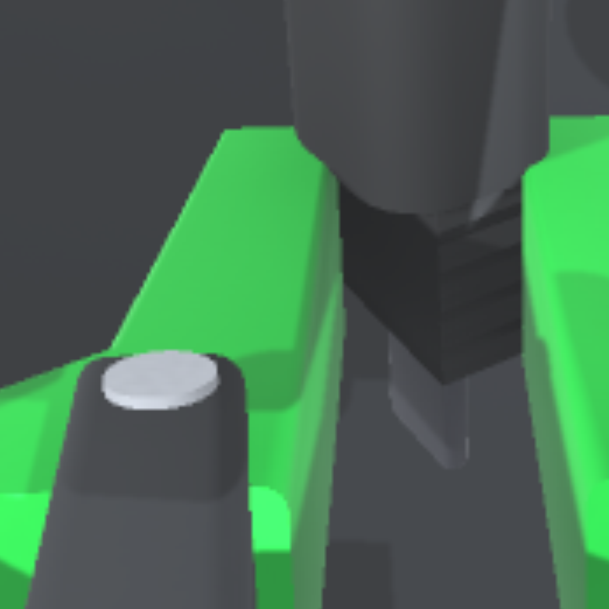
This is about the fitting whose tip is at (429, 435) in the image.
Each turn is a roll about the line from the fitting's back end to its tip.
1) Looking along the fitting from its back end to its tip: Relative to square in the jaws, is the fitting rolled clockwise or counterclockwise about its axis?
Counterclockwise
